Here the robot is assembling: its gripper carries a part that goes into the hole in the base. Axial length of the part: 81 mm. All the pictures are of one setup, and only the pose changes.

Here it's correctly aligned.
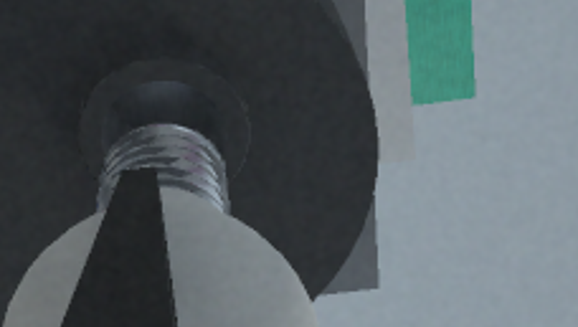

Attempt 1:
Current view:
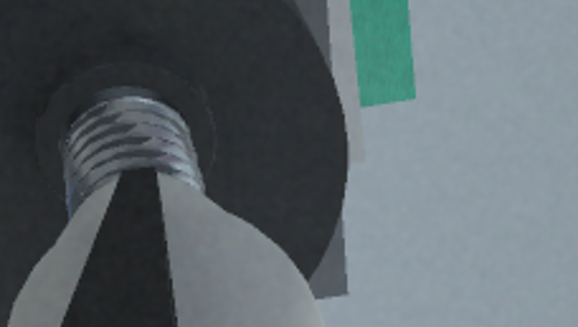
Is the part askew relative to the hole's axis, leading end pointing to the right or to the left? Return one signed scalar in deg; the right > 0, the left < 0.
-4
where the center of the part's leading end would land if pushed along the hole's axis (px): (125, 129)
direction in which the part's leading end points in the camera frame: [-0.14, -0.60, 0.78]

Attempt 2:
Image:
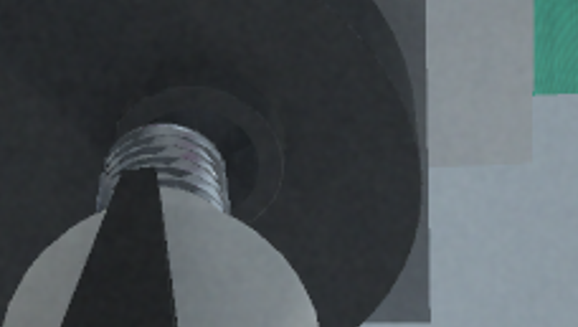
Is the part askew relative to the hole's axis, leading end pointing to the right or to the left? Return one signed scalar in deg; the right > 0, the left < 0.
-8
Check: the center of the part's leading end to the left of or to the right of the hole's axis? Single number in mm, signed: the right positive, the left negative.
-6.0
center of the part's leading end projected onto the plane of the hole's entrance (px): (172, 145)
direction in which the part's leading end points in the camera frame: [0.00, -0.50, 0.87]

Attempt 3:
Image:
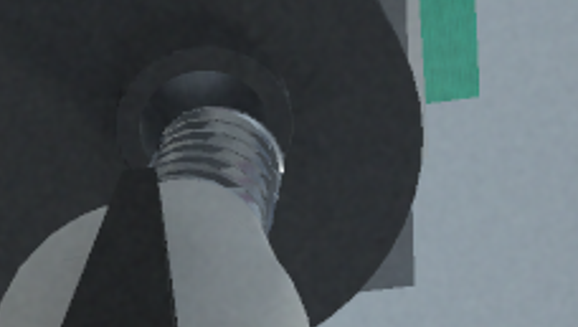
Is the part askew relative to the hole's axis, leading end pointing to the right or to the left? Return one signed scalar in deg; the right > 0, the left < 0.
14
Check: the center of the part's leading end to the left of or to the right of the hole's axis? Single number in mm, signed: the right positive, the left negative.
3.2
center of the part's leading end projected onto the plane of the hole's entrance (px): (219, 127)
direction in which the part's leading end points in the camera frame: [0.23, -0.56, 0.79]

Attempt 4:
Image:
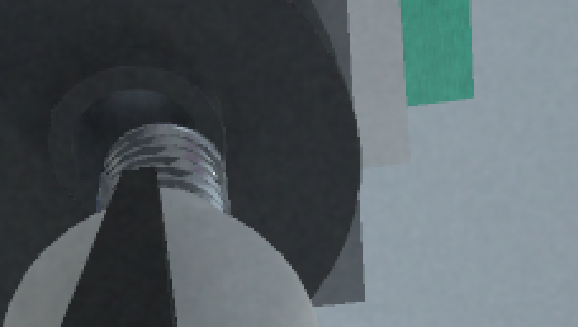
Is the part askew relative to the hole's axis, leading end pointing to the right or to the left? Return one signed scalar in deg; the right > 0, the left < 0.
0
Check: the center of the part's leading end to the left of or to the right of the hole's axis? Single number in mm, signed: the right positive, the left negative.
5.8
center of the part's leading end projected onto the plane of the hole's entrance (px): (163, 156)
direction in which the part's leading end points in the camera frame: [0.00, -0.50, 0.87]

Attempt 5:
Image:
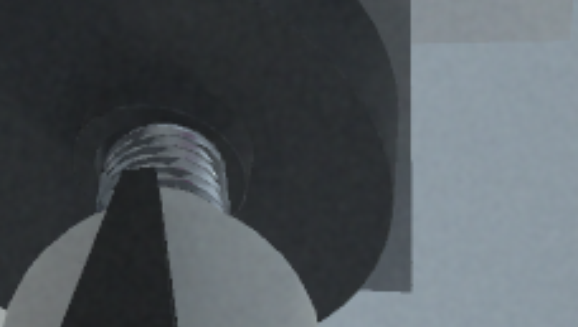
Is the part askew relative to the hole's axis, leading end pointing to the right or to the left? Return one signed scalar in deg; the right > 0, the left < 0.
-8
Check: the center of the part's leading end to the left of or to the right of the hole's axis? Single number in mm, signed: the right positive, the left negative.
1.0
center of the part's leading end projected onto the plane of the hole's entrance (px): (167, 161)
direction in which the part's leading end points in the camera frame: [0.00, -0.50, 0.87]

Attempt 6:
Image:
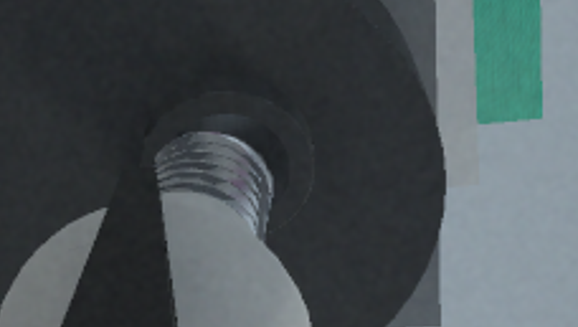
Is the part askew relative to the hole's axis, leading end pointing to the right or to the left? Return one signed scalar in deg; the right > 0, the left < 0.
7
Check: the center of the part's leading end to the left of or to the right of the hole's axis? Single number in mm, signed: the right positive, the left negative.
-3.1
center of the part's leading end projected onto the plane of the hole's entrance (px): (213, 155)
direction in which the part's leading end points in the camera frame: [0.19, -0.47, 0.86]

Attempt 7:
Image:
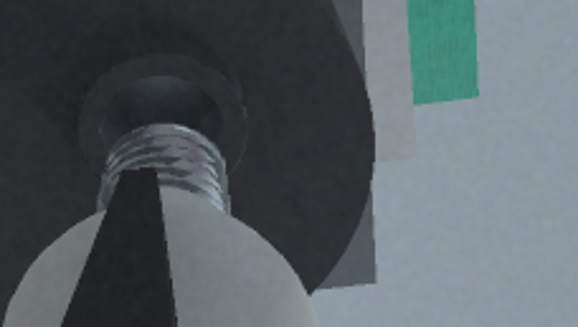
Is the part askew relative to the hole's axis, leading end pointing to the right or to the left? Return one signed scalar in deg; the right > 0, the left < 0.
0
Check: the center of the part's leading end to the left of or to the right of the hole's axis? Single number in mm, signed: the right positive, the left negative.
0.6
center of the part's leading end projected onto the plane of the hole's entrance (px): (165, 130)
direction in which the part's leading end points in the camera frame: [0.00, -0.50, 0.87]
